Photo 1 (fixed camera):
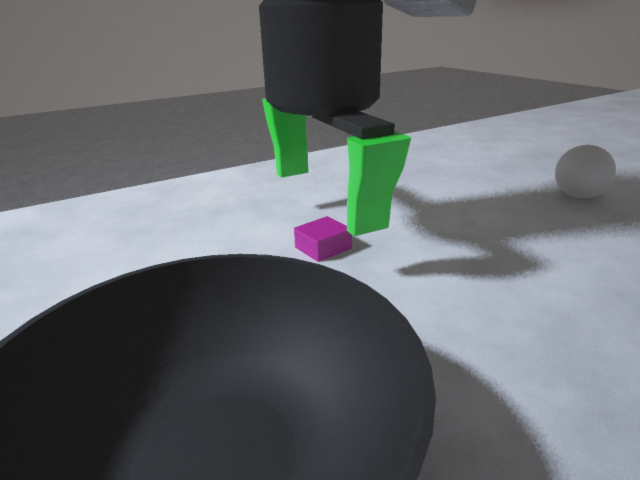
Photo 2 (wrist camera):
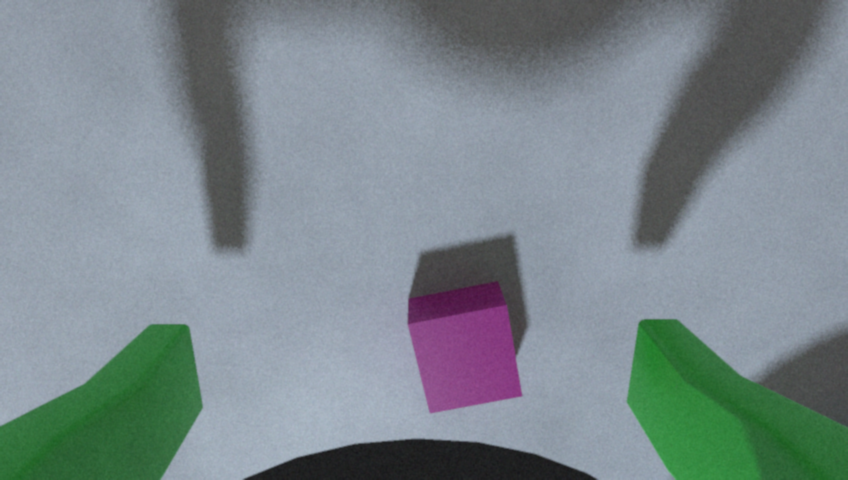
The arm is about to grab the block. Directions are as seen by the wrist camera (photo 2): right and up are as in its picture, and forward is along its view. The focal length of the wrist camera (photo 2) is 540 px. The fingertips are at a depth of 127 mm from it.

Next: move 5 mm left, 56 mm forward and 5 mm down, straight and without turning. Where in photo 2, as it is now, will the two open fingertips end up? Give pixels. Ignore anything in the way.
[252, 344] and [553, 341]

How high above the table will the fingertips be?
-21 mm

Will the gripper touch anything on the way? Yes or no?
Yes
